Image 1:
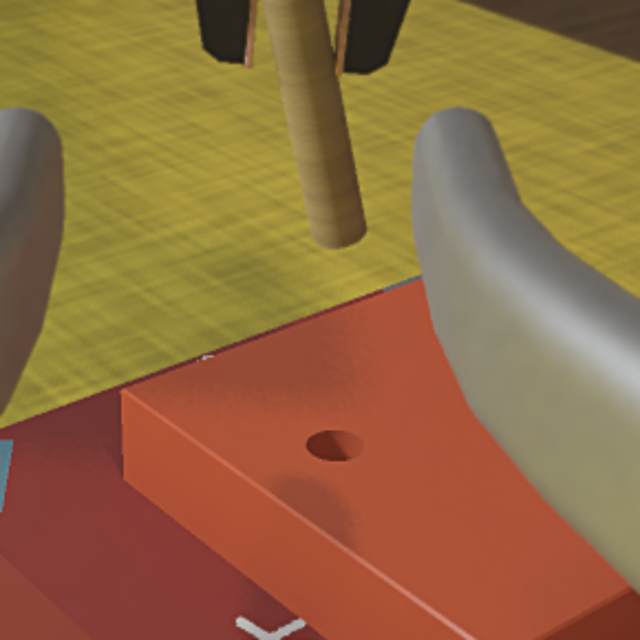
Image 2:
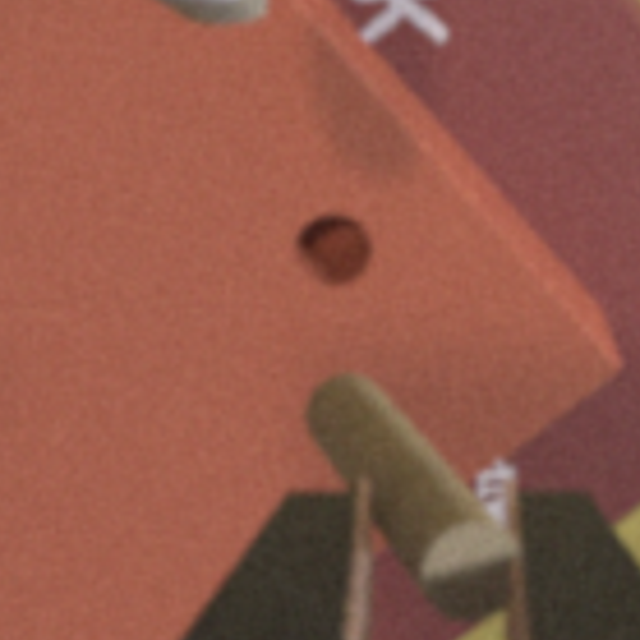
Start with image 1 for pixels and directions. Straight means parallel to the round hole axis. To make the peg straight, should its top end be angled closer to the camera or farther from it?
It should be angled farther from the camera.
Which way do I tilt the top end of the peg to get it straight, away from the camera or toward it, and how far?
Away from the camera, 11 degrees
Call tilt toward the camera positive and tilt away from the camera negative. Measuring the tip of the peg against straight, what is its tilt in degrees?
-11°
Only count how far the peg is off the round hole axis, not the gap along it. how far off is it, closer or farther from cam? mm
farther, 2.4 mm
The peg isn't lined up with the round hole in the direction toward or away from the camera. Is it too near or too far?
Too far
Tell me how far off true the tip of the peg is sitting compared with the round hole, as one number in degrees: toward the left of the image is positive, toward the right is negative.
-10°
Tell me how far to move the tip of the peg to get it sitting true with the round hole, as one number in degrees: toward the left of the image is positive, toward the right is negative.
10°
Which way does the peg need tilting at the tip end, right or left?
Left
